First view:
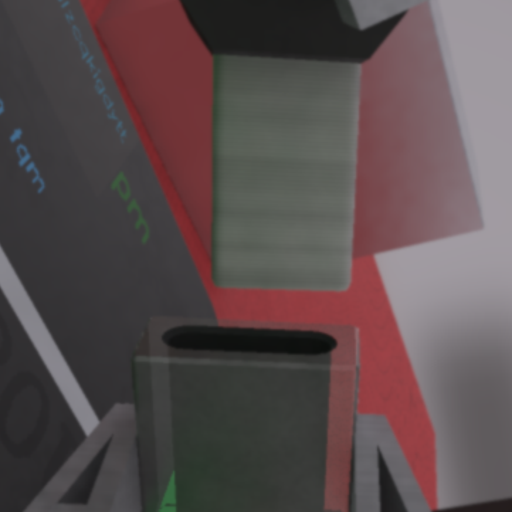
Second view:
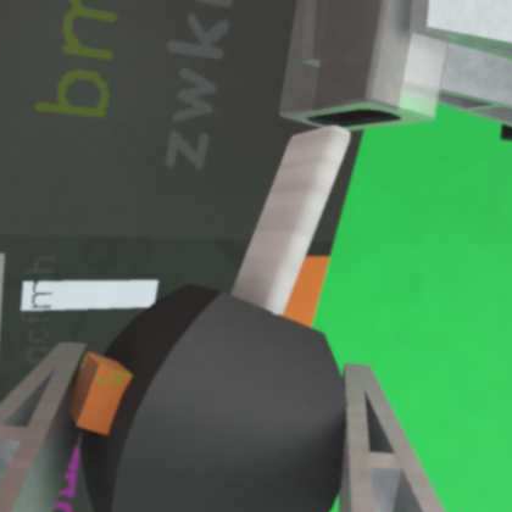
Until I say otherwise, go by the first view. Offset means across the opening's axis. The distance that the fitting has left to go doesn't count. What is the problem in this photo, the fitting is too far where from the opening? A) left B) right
B

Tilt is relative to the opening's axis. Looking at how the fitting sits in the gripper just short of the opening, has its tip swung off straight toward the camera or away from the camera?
Its tip has swung 13° toward the camera.

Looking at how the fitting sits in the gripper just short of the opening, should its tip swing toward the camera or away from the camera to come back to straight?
Its tip should swing 13° away from the camera.

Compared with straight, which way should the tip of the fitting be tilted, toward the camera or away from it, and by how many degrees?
Away from the camera, 13°

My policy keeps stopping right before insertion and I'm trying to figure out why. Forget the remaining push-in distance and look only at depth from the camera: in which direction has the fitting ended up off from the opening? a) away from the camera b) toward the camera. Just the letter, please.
a

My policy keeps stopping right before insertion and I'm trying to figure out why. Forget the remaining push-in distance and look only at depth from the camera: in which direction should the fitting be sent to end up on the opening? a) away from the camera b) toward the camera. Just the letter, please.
b

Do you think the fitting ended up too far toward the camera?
No
